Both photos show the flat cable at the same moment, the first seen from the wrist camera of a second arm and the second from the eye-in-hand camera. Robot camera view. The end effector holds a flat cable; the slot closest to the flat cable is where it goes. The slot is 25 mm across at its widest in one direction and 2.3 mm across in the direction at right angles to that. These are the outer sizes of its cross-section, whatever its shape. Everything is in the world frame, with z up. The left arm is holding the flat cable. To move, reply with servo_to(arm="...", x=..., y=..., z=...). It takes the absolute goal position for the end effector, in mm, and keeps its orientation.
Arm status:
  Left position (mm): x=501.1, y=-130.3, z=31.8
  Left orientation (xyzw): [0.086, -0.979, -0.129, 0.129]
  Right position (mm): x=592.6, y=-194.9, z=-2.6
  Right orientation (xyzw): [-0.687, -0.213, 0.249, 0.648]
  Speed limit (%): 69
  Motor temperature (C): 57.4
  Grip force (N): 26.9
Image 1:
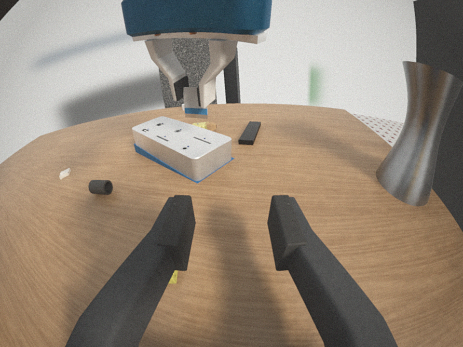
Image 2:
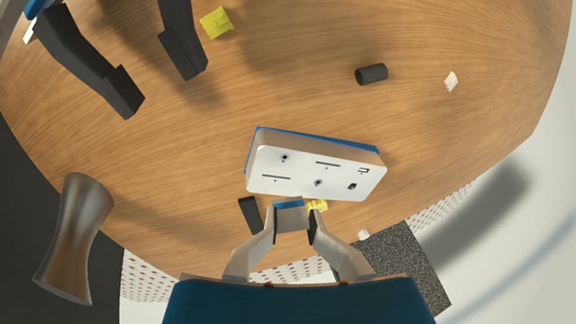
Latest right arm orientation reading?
[-0.687, -0.213, 0.249, 0.648]
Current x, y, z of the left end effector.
x=501.1, y=-130.3, z=31.8
